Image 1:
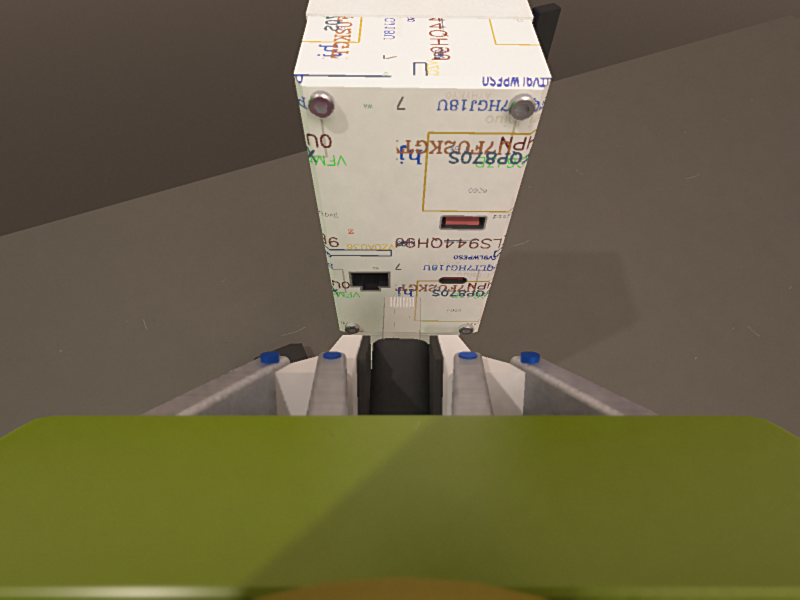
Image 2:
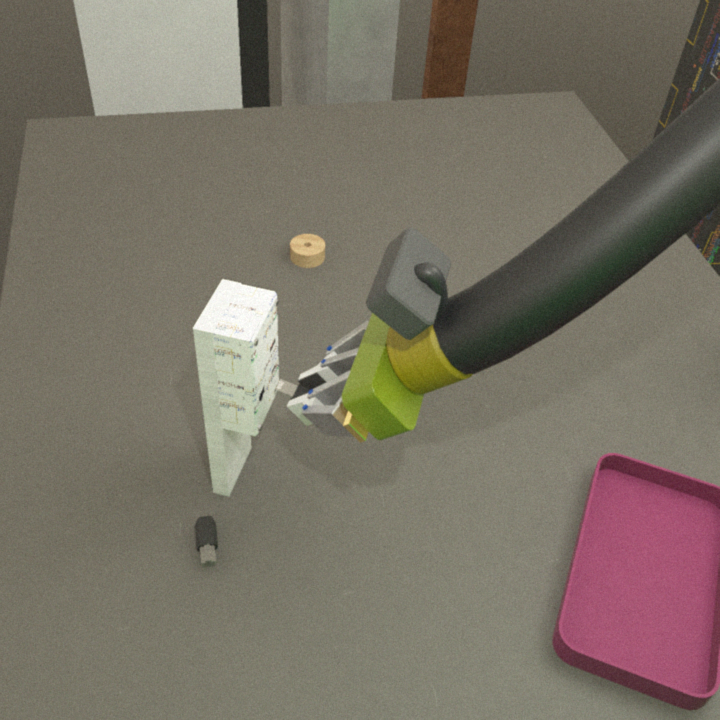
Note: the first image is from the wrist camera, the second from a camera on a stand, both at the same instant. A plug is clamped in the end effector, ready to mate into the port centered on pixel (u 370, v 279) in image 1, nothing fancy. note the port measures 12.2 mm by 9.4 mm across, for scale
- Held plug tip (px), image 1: [402, 300]

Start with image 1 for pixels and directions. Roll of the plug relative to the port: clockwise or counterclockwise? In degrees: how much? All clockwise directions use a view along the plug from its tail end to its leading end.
1 degree counterclockwise
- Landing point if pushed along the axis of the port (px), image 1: [402, 279]

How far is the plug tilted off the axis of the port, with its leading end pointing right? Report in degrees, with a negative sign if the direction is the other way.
1
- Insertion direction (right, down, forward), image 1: [0.00, -0.82, 0.58]
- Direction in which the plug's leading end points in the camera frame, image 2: [-0.93, -0.36, 0.02]
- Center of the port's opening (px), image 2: [261, 394]

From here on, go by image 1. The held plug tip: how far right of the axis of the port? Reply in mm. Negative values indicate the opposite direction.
11

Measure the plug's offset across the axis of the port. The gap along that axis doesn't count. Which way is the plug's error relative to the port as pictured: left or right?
Right

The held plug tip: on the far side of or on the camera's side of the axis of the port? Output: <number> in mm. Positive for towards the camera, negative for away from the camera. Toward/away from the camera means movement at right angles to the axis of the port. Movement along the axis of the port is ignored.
1
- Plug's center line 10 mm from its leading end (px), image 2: [288, 391]
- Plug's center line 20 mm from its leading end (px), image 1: [400, 359]
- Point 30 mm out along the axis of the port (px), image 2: [298, 403]

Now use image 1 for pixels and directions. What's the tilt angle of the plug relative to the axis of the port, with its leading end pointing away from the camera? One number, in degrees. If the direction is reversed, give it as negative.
-11
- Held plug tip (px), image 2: [276, 386]
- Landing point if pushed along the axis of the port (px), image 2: [266, 384]
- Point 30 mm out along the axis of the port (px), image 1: [366, 359]

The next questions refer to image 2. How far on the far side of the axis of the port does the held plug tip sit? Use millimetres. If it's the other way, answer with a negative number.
7

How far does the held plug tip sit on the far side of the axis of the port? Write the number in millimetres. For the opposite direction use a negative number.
7
